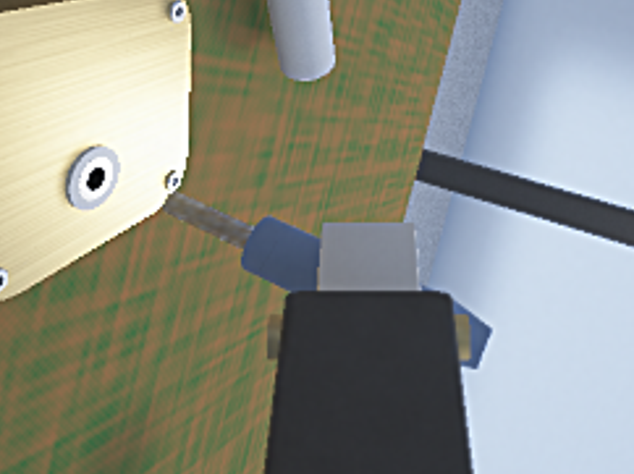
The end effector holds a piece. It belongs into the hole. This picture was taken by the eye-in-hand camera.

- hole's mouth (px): (96, 178)
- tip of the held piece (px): (168, 200)
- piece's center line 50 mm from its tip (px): (442, 329)
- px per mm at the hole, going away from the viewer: 3.7
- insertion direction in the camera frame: [-0.91, -0.26, 0.34]
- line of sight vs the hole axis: 51°
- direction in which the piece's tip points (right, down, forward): [-0.89, -0.34, 0.31]
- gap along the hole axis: 16 mm
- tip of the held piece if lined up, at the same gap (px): (170, 206)
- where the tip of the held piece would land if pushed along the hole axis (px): (93, 173)
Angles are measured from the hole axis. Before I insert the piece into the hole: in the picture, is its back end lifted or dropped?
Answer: Dropped
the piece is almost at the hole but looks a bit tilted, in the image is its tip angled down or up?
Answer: its tip is angled up.
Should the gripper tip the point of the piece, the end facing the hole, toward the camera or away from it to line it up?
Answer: Away from it
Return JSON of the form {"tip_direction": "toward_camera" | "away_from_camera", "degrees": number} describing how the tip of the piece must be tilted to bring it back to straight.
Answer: {"tip_direction": "away_from_camera", "degrees": 3}
